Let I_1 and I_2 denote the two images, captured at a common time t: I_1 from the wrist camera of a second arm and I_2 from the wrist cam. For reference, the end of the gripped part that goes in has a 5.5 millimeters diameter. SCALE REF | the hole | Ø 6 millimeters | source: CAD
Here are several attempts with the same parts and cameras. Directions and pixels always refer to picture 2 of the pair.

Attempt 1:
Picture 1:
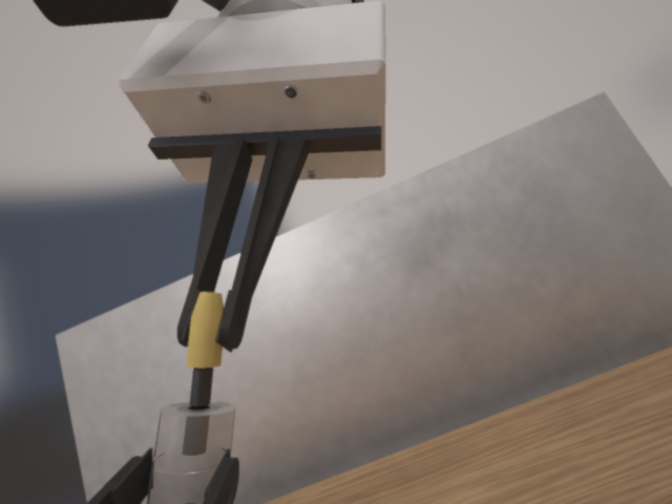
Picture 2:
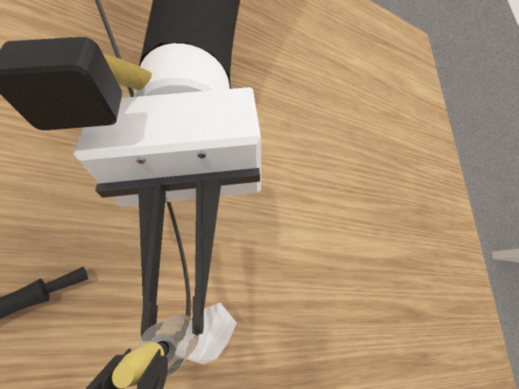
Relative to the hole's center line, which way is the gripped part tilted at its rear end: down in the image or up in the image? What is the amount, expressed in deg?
Up, 2°

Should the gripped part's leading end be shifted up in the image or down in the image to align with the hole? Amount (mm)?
Up, 0.2 mm
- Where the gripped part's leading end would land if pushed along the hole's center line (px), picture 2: (161, 349)
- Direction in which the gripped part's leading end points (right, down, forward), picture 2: [0.00, 0.33, 0.95]
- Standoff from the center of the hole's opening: 0.2 mm

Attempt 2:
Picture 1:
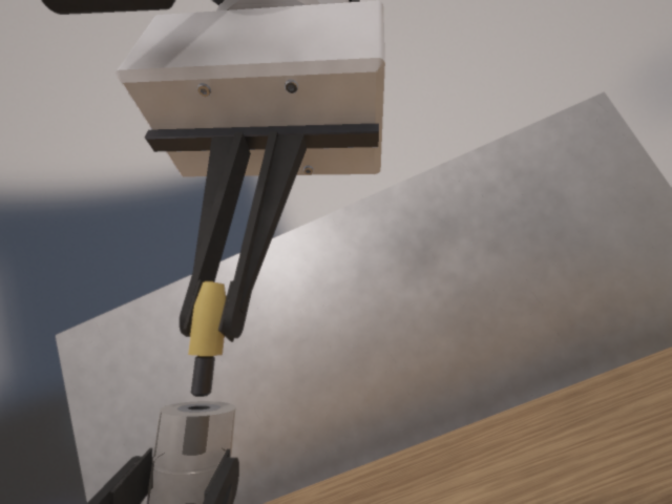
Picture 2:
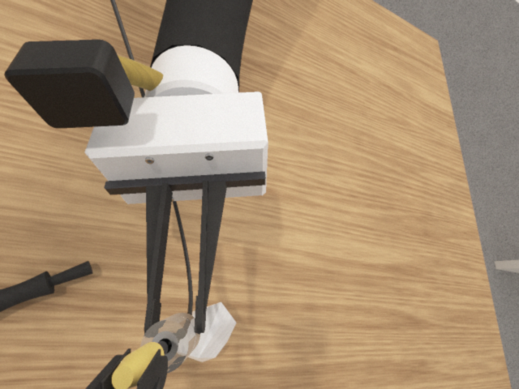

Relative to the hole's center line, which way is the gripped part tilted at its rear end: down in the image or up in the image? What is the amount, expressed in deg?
0°

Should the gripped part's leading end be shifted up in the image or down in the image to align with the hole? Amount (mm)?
0.0 mm
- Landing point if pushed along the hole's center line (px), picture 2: (164, 346)
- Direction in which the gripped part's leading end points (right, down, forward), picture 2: [0.00, 0.29, 0.96]
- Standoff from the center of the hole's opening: 3.2 mm

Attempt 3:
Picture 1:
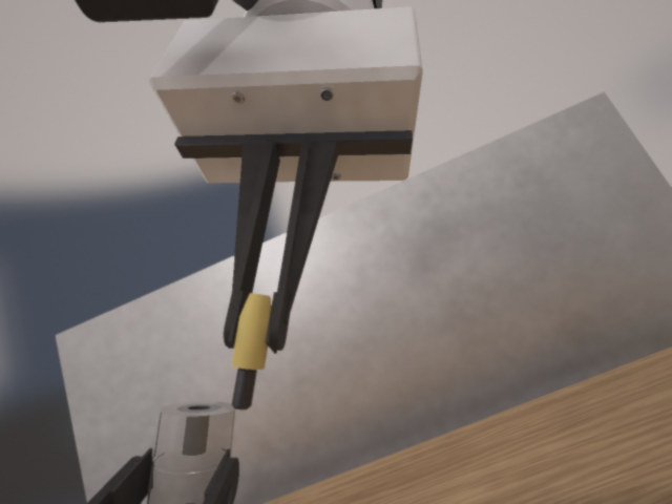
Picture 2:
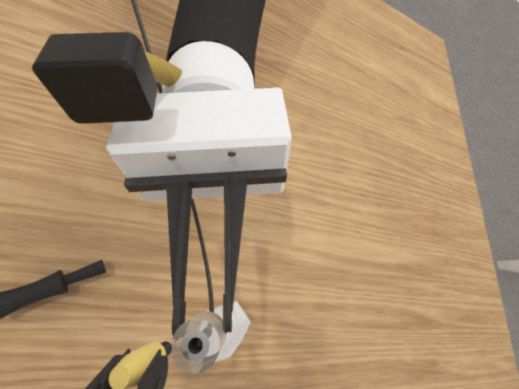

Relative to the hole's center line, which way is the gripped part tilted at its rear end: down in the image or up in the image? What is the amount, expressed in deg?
0°

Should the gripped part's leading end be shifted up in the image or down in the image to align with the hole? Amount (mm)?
Up, 0.9 mm
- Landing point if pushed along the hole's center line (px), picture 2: (166, 348)
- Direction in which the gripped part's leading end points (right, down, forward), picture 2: [0.08, 0.29, 0.95]
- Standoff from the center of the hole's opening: 0.3 mm

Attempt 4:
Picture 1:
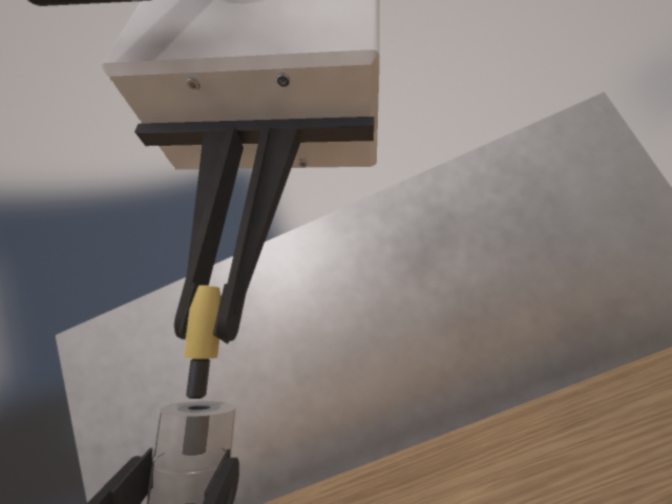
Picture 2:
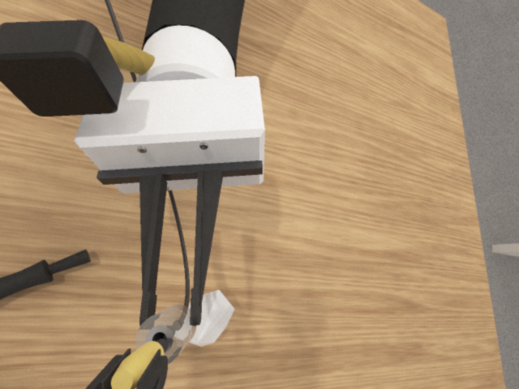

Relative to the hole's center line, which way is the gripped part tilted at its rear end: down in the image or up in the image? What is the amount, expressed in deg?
0°

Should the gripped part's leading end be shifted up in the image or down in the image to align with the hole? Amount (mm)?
Up, 1.4 mm
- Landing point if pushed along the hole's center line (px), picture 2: (164, 343)
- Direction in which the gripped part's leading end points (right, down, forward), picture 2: [0.00, 0.23, 0.97]
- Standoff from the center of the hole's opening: 2.3 mm

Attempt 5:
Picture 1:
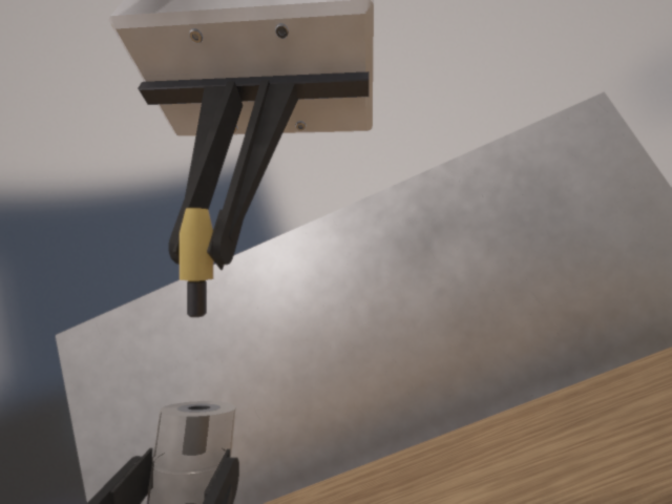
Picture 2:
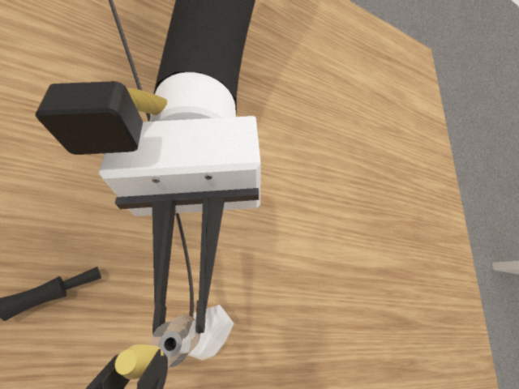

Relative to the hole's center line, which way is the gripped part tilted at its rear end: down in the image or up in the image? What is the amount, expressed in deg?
Up, 14°

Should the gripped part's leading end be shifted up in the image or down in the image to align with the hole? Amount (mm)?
Up, 0.1 mm
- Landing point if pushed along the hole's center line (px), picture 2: (178, 344)
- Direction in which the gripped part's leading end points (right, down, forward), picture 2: [-0.01, 0.52, 0.85]
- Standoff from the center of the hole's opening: 24.9 mm

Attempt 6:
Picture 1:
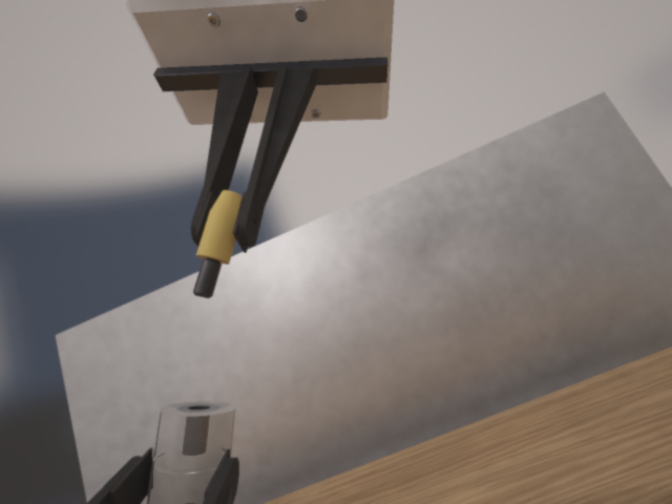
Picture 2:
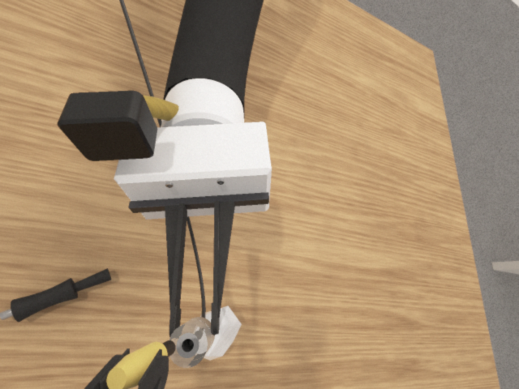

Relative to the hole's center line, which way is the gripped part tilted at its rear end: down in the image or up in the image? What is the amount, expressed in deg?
Down, 2°

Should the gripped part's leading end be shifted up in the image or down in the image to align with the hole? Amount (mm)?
Down, 6.1 mm
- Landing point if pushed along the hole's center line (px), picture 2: (189, 331)
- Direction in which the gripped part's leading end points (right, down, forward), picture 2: [0.16, 0.26, 0.95]
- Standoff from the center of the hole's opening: 30.0 mm
